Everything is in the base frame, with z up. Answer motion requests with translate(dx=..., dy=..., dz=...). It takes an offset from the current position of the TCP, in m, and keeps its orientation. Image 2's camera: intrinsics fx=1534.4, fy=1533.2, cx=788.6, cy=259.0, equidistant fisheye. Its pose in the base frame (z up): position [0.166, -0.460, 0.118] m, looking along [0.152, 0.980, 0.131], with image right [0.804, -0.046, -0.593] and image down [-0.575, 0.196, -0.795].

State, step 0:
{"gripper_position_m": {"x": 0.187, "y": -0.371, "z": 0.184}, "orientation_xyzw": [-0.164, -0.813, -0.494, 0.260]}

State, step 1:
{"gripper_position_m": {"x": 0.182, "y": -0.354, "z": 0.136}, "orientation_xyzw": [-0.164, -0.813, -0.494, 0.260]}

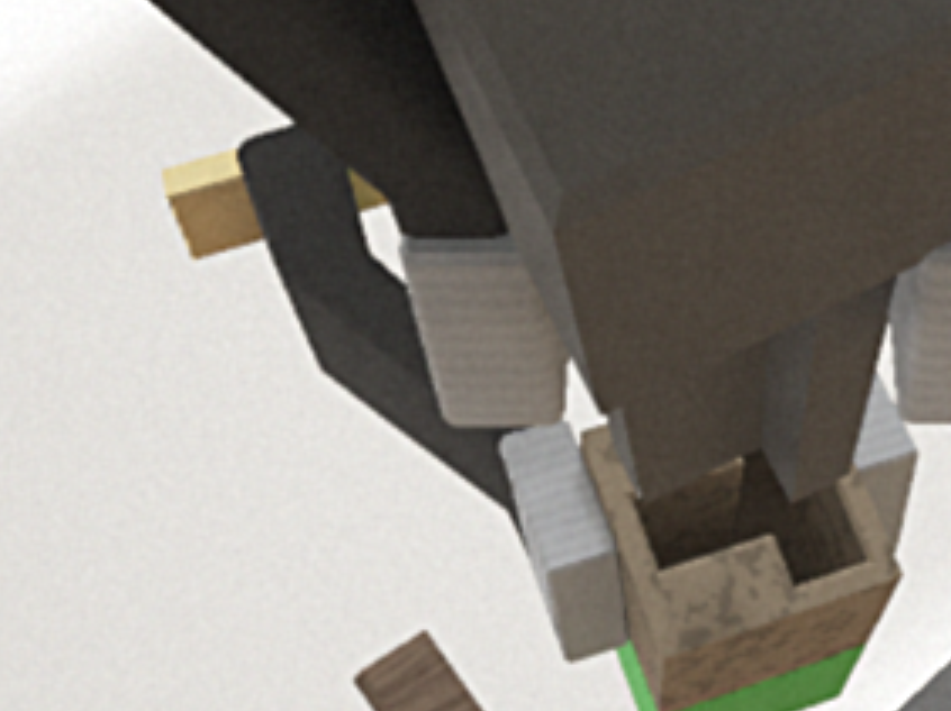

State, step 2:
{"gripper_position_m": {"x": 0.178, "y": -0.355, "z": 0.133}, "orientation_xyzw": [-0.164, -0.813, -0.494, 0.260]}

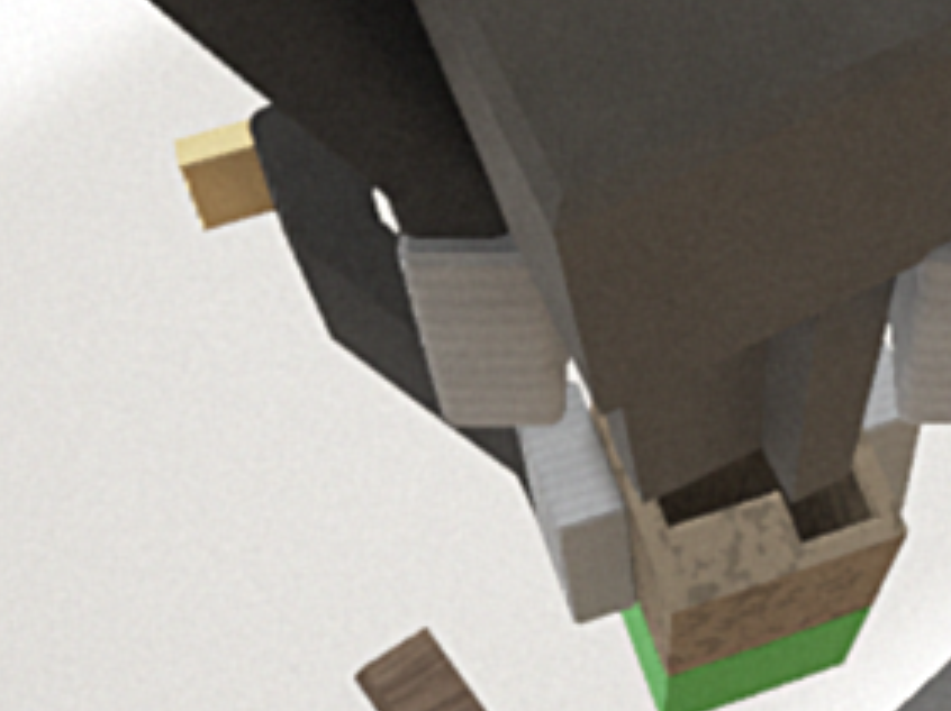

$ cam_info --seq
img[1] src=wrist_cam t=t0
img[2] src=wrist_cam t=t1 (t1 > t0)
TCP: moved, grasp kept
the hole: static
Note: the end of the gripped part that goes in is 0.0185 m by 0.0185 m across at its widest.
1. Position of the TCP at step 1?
{"x": 0.182, "y": -0.354, "z": 0.136}

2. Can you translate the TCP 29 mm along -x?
translate(dx=-0.029, dy=0.000, dz=0.000)
